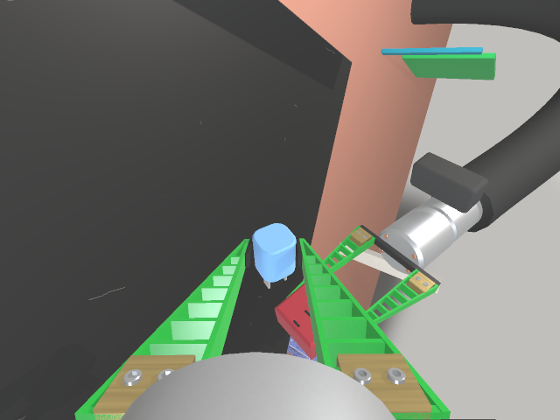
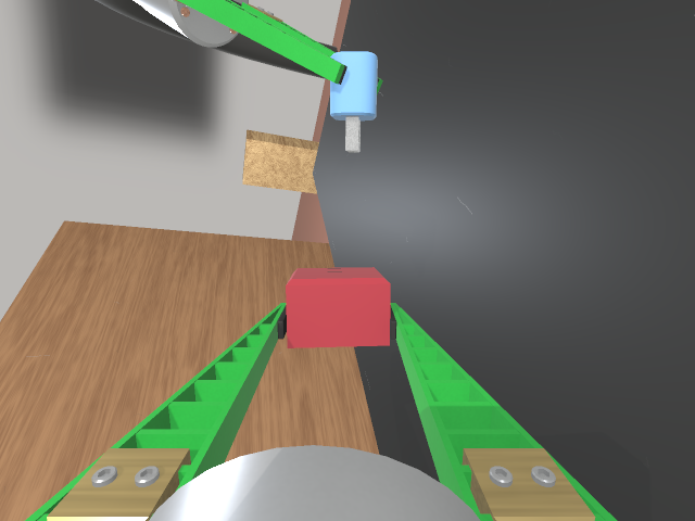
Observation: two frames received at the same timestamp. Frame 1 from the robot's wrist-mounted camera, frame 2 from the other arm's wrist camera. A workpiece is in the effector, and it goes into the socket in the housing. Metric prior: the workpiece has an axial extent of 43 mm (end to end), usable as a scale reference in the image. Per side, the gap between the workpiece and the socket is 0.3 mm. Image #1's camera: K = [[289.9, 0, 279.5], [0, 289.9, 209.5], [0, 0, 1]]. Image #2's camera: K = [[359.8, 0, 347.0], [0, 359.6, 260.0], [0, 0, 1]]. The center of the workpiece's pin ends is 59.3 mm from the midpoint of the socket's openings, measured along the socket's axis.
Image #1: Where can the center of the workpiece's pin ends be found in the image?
(275, 281)
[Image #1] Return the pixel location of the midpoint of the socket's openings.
(302, 318)
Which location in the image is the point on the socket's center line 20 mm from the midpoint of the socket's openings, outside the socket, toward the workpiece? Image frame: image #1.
(300, 307)
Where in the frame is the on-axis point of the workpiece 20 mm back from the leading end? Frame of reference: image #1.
(274, 262)
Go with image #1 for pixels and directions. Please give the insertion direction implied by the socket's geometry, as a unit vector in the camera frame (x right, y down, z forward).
[0.11, 0.69, 0.72]
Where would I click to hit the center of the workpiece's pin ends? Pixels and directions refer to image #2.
(353, 151)
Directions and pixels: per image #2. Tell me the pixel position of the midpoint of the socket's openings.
(334, 270)
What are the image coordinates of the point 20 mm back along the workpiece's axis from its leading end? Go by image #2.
(353, 109)
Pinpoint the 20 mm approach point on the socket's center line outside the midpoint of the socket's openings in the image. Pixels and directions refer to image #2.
(334, 229)
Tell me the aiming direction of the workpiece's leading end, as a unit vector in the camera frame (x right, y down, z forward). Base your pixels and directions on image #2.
[-0.01, 0.97, 0.25]
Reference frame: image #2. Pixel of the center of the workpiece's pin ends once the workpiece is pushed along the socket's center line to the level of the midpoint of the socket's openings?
(353, 266)
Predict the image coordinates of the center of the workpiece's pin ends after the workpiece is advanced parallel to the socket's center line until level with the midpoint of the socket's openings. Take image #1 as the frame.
(284, 318)
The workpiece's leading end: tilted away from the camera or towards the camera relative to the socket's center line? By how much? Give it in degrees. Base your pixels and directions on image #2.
8° away
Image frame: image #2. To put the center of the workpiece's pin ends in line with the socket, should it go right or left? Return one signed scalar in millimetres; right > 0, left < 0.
-10
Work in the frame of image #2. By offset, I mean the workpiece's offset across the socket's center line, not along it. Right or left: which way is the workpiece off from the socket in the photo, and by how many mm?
Right, 10 mm
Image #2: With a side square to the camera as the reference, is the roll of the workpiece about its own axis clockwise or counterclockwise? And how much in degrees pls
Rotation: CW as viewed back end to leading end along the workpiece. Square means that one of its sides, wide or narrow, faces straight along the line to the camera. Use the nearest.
5° clockwise
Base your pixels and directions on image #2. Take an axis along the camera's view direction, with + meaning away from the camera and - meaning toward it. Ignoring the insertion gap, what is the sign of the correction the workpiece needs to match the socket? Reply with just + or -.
-
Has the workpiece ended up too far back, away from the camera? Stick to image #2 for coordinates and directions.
Yes
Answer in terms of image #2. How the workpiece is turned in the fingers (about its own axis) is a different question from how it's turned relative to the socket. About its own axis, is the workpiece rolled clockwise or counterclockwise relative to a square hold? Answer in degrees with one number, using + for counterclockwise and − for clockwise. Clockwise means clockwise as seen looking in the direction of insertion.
30
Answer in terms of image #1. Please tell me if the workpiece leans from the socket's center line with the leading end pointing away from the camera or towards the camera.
Towards
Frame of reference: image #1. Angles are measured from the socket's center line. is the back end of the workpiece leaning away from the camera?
yes
